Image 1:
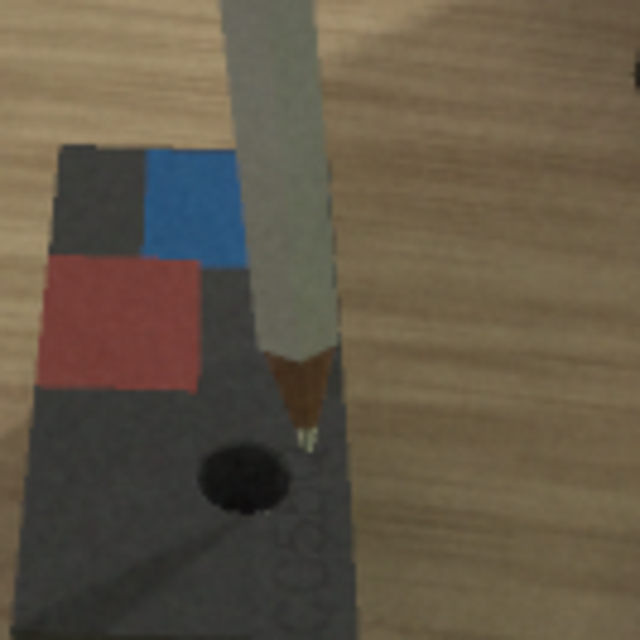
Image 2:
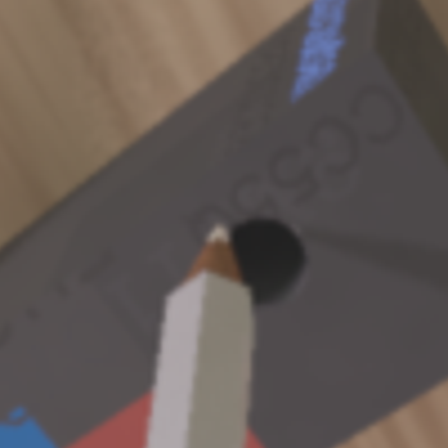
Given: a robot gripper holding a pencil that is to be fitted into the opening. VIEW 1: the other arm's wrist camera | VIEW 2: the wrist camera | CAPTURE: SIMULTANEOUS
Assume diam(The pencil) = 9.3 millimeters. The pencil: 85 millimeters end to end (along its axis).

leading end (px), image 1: (307, 449)
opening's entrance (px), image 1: (243, 476)
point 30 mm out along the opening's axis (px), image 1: (261, 266)
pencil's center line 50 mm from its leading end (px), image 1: (271, 46)
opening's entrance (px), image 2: (261, 263)
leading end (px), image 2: (220, 230)
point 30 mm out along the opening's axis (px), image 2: (235, 380)
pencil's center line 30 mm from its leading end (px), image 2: (203, 388)
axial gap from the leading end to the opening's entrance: 4.1 mm
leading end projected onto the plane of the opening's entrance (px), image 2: (224, 217)
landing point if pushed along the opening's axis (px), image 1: (304, 475)
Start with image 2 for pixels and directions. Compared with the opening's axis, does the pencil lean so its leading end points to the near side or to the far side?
near side
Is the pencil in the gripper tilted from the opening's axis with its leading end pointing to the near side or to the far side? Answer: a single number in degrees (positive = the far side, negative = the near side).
-7
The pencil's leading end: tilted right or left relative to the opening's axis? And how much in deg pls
left, 5 degrees
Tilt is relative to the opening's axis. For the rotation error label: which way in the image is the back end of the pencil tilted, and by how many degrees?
Right, 5°
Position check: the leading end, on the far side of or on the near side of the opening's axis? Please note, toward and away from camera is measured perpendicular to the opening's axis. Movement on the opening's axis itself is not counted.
near side
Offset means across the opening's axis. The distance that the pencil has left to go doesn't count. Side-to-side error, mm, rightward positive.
-5.2 mm
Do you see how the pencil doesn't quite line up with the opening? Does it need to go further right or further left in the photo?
It needs to go further right.
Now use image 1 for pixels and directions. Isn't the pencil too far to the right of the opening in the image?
Yes
